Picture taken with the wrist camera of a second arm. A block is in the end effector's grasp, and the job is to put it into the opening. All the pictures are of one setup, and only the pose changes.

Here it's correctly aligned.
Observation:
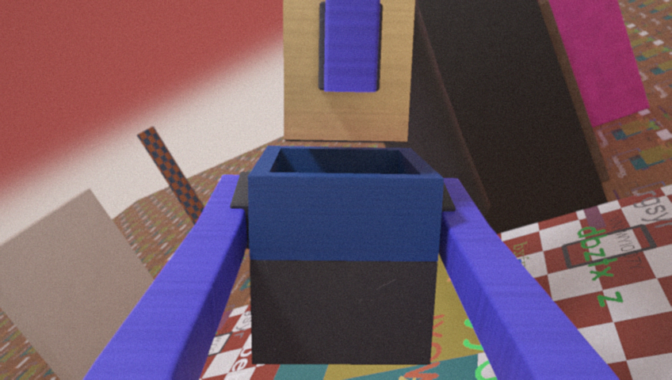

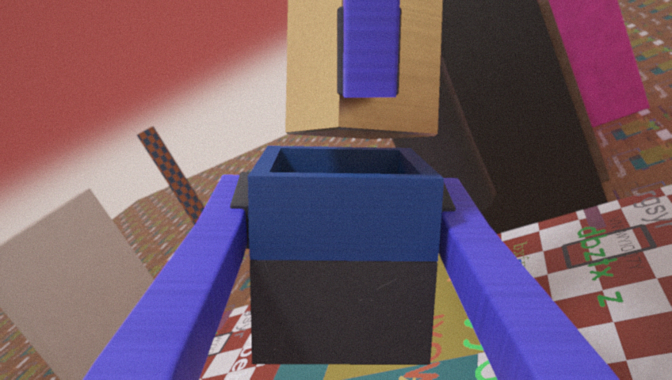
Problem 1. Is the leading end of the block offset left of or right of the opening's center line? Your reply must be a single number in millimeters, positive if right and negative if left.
4
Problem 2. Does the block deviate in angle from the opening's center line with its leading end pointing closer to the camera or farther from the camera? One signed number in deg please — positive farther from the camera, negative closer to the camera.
-11.0
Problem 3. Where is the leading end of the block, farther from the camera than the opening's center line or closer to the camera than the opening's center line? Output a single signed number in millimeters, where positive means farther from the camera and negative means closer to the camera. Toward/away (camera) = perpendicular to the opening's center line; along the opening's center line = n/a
1
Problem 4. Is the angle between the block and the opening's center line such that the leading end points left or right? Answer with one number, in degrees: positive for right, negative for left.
0.0
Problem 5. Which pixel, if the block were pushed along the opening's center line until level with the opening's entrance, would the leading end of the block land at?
(357, 159)

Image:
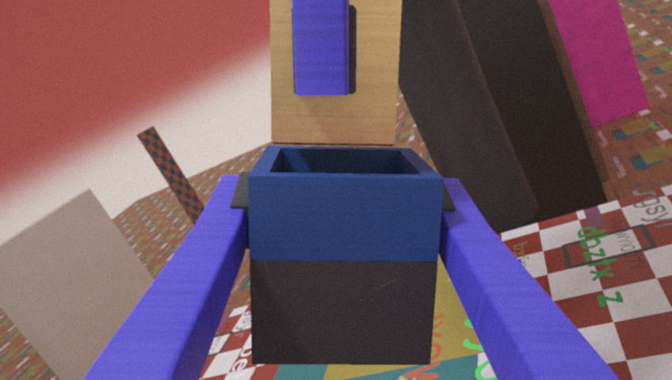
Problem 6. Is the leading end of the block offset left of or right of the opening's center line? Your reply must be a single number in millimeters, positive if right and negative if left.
-3
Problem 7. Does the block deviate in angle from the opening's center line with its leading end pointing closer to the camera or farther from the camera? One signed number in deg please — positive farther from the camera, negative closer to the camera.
0.0
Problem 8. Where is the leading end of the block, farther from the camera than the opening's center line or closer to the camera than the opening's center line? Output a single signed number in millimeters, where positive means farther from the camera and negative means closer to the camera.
0
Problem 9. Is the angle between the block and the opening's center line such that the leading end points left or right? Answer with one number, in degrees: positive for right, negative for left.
0.0
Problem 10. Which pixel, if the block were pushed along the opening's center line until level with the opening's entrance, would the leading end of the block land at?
(331, 159)
